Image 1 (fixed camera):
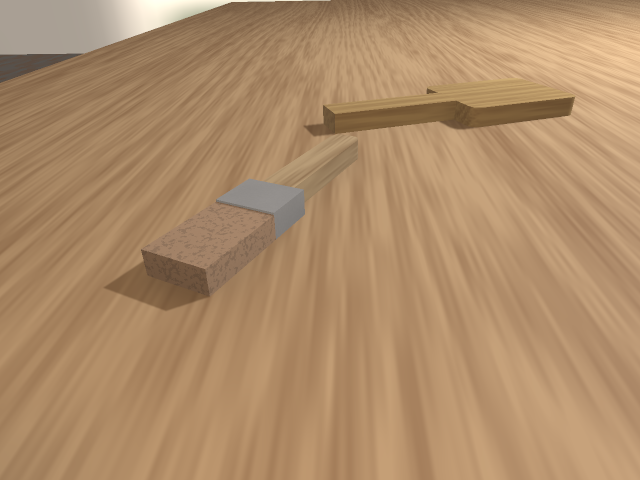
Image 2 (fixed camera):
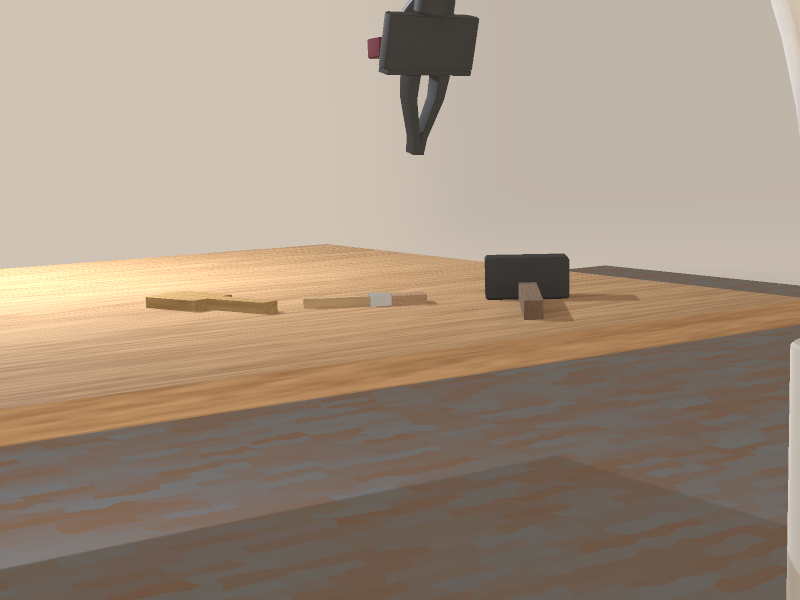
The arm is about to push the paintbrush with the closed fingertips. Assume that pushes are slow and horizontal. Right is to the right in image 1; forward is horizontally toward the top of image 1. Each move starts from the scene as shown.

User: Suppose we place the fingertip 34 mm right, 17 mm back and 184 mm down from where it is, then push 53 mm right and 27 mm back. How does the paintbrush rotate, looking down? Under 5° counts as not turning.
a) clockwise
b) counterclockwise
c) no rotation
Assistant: b

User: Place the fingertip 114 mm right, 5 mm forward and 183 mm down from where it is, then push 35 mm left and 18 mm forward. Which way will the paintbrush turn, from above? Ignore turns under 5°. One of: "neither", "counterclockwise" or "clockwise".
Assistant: counterclockwise

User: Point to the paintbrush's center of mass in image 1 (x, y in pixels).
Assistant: [275, 198]
